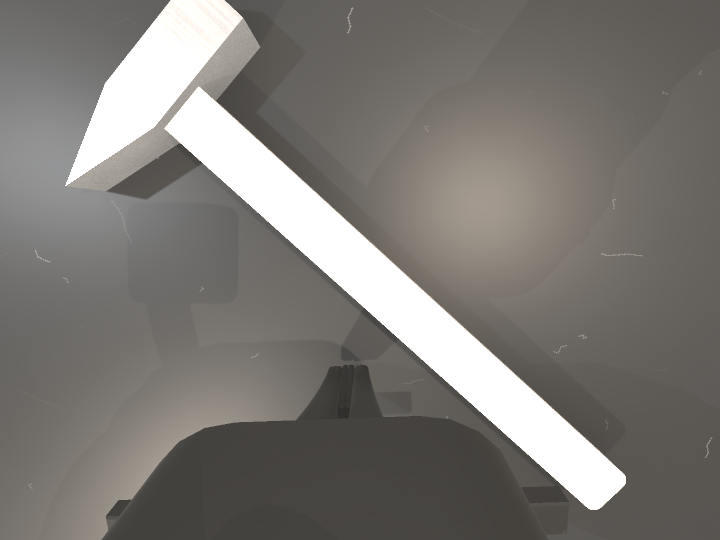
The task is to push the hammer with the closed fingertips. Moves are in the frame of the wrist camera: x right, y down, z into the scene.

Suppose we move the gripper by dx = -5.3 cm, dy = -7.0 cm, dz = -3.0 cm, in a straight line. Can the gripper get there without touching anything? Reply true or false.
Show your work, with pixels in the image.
Path of the gripper's tip: (348, 372) to (198, 199)
Height above the table: 0.8 cm to 3.1 cm
Nothing is in the way.
Answer: true

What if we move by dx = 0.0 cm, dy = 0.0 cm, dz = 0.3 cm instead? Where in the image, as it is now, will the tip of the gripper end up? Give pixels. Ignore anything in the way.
(348, 370)

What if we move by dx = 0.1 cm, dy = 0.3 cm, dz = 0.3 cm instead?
(350, 378)

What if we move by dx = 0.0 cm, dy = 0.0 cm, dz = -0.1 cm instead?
(348, 373)
